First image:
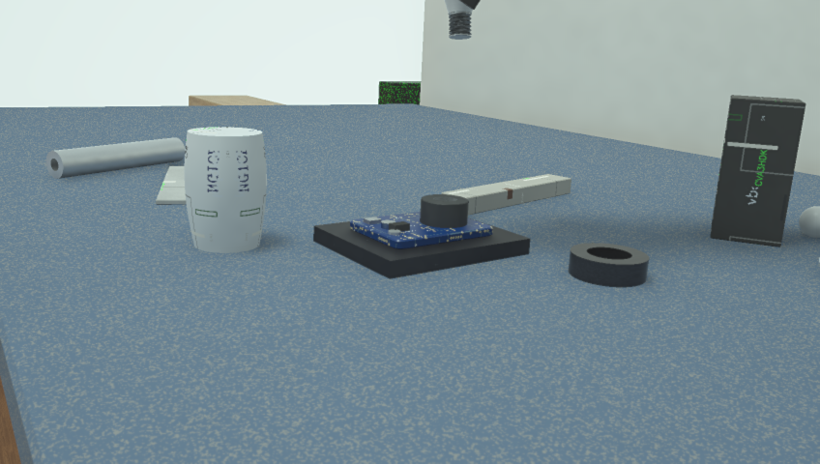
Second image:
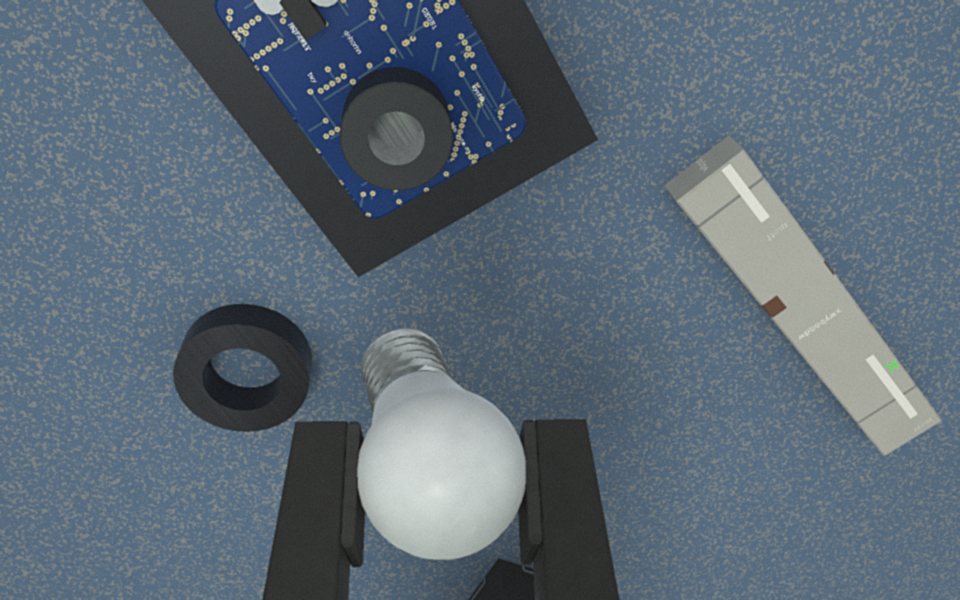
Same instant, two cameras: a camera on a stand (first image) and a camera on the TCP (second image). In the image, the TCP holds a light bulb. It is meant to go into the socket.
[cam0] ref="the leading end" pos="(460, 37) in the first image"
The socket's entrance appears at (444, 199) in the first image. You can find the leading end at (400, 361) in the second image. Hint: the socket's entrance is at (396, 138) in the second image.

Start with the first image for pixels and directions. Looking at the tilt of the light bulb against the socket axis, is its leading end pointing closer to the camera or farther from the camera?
closer
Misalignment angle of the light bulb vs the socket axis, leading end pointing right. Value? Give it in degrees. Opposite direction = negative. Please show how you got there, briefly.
Leading end at (460, 37)
10 mm back along its center line: (460, 17)
If it were straight, that would be at (461, 17)
The difference has a component of 1.3 px left
At about 1.96 px/mm, that's 1.3 / 1.96 = 0.7 mm
Its rear end leans asin(0.7 / 10) = 4° that way, so its leading end points right
So: 4
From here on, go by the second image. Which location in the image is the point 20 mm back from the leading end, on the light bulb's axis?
(432, 446)
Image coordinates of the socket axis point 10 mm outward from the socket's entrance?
(396, 154)
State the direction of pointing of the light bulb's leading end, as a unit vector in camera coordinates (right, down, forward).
[-0.28, -0.46, 0.84]
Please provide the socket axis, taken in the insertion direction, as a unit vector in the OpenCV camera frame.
[-0.09, -0.51, 0.86]
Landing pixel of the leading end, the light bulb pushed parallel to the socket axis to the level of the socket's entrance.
(397, 151)
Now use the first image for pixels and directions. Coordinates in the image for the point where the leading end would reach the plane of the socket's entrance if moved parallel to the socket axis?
(450, 199)
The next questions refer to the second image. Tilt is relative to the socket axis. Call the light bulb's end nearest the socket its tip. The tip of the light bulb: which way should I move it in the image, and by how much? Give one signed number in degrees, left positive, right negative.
-11°
